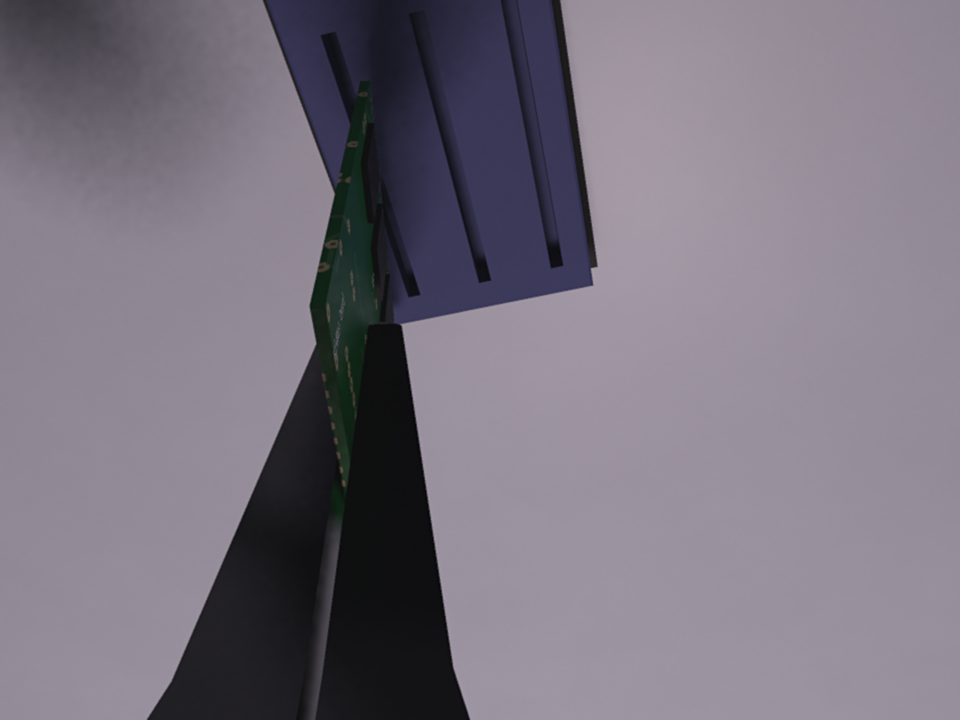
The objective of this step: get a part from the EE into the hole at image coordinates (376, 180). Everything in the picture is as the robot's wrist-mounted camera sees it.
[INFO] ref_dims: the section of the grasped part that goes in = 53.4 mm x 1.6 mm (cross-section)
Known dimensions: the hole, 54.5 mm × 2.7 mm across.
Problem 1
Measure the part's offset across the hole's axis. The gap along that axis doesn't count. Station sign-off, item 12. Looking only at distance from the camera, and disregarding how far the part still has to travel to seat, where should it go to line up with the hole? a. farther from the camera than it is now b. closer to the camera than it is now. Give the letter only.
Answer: b
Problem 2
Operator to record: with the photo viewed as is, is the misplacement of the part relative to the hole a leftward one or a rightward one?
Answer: Rightward
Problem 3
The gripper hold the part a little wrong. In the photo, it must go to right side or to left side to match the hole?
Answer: Left side
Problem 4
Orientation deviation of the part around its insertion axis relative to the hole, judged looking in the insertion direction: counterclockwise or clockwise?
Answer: clockwise
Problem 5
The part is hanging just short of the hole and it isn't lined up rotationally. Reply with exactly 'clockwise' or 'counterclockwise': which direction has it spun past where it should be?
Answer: clockwise
